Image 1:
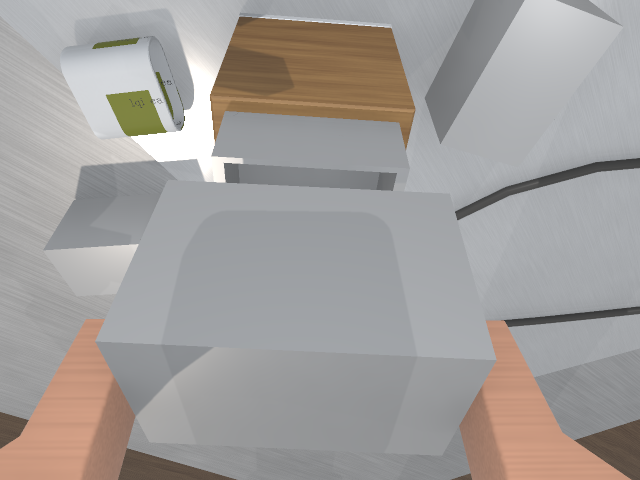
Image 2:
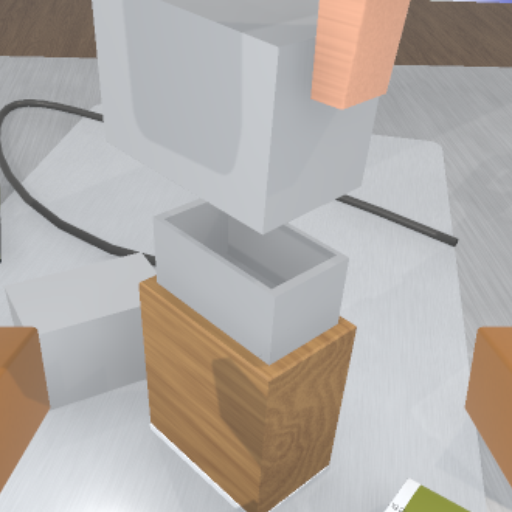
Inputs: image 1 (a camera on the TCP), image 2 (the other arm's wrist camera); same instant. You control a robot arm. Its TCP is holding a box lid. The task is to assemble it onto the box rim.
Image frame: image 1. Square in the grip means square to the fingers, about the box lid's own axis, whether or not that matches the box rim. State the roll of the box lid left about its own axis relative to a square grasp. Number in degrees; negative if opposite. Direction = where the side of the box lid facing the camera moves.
0.0

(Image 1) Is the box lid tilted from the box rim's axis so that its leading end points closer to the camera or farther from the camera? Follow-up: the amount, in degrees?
Farther, 0.1°
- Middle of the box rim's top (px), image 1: (308, 205)
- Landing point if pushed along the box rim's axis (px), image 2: (228, 245)

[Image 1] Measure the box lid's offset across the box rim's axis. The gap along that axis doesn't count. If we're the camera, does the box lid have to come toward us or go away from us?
away from us

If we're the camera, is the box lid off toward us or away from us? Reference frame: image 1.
toward us

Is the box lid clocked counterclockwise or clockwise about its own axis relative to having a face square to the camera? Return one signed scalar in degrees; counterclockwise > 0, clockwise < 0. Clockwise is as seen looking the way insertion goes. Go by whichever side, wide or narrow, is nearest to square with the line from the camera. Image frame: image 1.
1.7

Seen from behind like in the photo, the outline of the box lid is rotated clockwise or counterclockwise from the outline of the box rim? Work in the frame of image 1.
counterclockwise

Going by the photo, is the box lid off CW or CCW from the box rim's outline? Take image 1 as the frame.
It's off 1.8° CCW.
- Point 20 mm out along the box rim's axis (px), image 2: (252, 155)
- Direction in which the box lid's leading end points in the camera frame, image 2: [-0.07, 0.72, 0.69]
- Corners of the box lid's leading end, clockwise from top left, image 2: (105, 142), (205, 110), (361, 187), (262, 236)
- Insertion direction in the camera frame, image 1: [0.00, -0.70, 0.72]
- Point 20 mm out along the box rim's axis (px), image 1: (306, 269)
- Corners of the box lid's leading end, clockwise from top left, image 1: (168, 178), (449, 192), (417, 300), (194, 289)
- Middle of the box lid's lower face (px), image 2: (230, 164)
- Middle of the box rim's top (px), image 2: (248, 236)
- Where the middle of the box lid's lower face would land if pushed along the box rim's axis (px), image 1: (309, 183)
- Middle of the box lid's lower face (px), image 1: (307, 246)

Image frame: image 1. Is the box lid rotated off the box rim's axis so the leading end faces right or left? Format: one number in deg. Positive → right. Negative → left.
1.5
